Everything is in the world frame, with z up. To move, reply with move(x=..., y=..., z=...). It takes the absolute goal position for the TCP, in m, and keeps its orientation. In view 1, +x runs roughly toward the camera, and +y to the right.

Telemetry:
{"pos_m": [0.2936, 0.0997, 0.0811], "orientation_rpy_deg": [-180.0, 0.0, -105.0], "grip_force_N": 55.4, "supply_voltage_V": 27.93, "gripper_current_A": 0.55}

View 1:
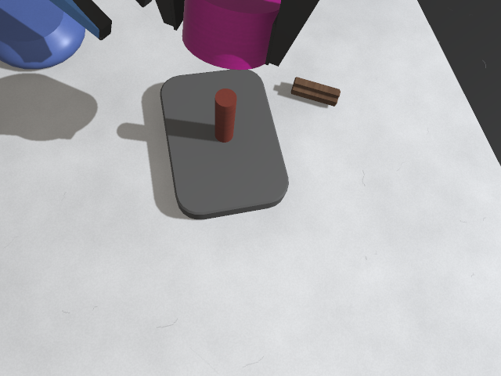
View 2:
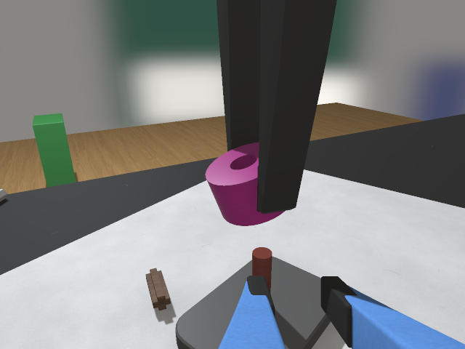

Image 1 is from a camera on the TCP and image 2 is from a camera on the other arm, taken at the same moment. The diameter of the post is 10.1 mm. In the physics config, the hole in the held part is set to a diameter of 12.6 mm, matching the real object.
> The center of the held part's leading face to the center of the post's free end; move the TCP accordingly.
move(x=0.2975, y=0.1004, z=0.0505)

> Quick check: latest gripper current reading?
0.55 A
